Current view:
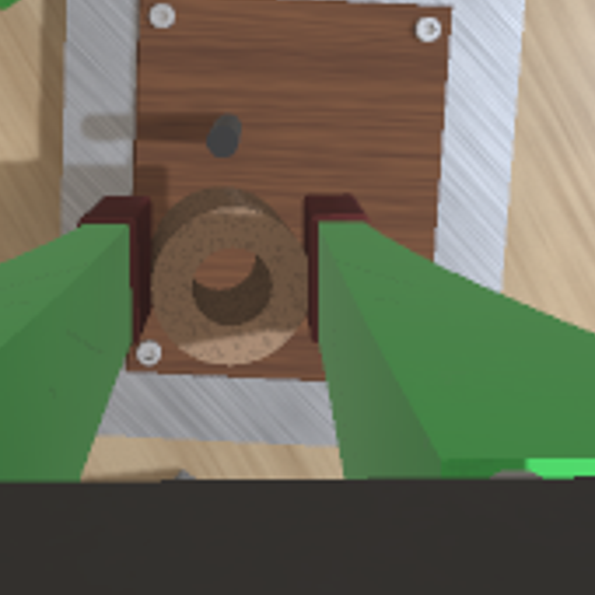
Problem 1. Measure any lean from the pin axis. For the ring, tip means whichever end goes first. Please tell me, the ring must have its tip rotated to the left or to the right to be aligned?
To the right.

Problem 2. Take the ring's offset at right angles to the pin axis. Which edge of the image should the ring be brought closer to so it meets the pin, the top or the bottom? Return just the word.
top

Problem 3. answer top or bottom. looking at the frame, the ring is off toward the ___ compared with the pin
bottom
